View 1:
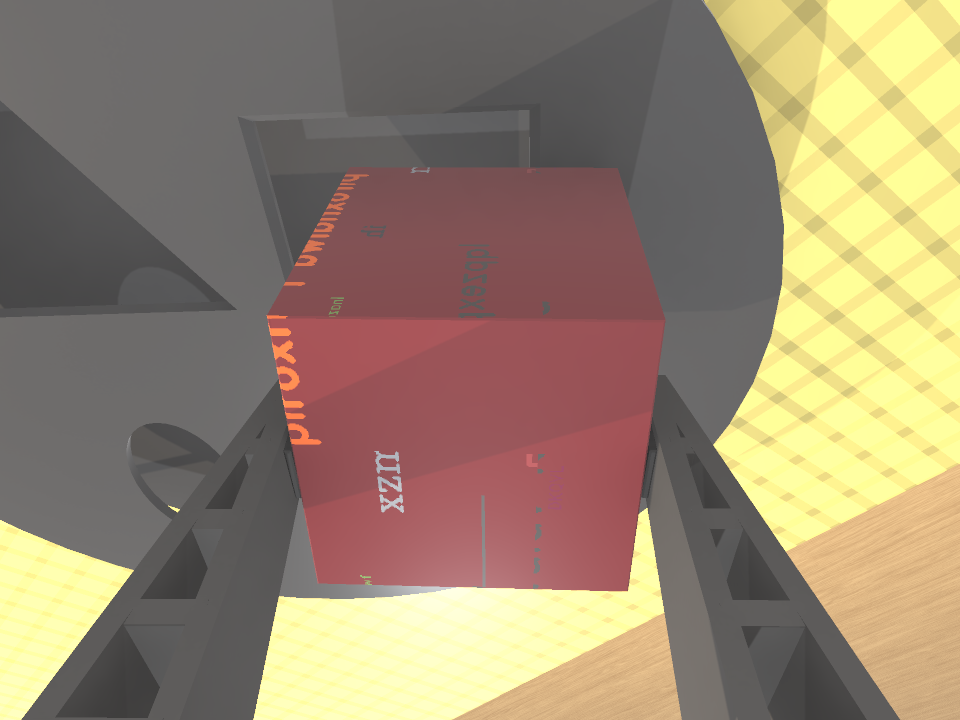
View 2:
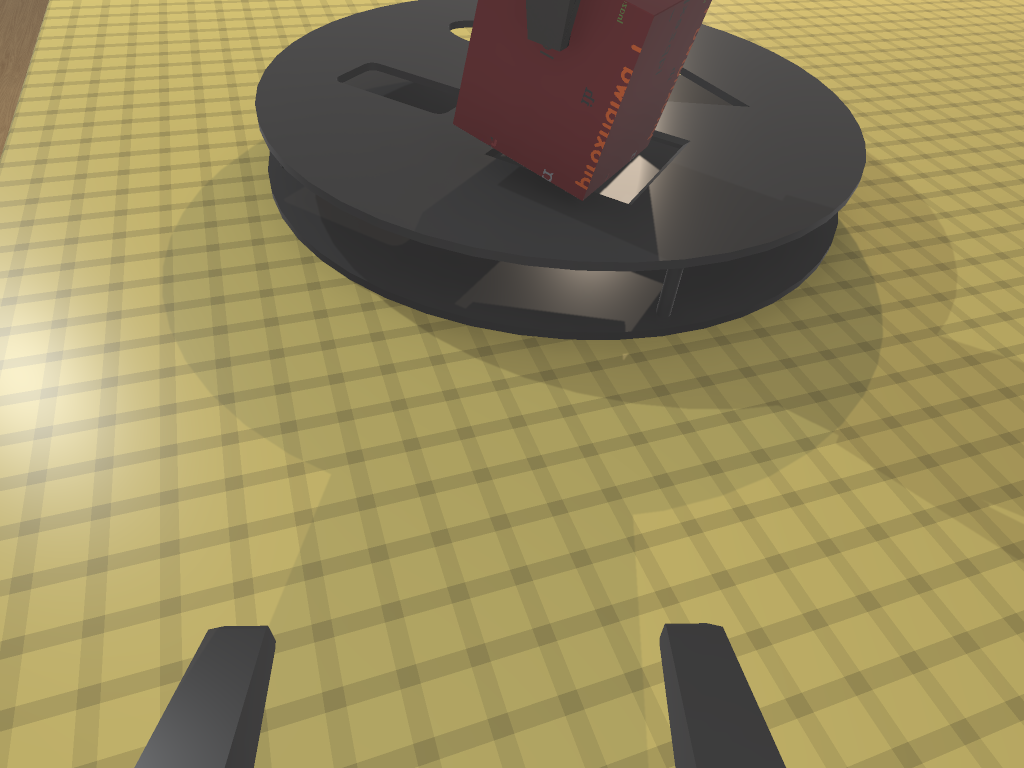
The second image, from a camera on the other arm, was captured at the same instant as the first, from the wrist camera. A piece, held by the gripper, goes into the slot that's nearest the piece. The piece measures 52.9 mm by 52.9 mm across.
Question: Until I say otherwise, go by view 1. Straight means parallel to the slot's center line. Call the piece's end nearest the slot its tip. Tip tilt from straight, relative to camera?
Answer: 11° away from the camera.

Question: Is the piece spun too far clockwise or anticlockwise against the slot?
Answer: clockwise

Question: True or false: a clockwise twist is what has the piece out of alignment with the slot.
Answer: True

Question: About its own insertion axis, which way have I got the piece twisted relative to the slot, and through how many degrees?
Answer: Clockwise, through 2 degrees.

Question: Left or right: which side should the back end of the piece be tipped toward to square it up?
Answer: Right

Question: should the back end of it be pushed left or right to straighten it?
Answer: right

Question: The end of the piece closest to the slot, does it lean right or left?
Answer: It leans right.

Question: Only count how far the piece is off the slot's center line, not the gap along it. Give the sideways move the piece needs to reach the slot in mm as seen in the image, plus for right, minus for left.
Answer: -17.8 mm

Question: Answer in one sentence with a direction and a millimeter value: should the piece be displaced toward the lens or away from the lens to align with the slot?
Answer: It should be displaced 5.4 mm toward the lens.
